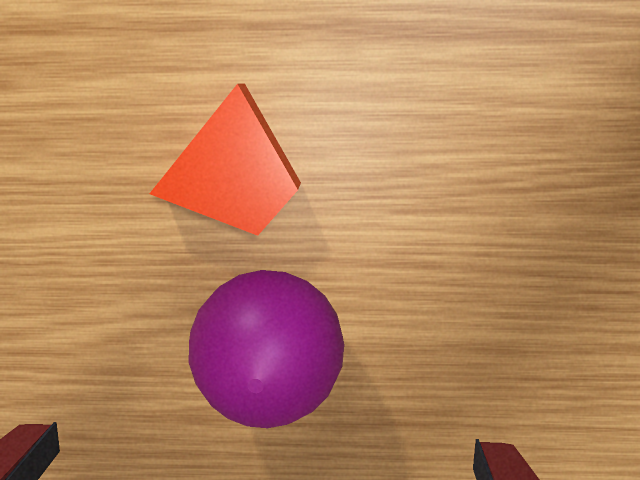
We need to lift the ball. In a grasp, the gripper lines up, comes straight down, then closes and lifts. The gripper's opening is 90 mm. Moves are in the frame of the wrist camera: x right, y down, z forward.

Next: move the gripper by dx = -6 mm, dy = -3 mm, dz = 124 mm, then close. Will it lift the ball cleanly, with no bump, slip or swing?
Yes

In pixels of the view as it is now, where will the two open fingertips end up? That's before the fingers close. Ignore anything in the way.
[171, 333] and [382, 340]

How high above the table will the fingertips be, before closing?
36 mm
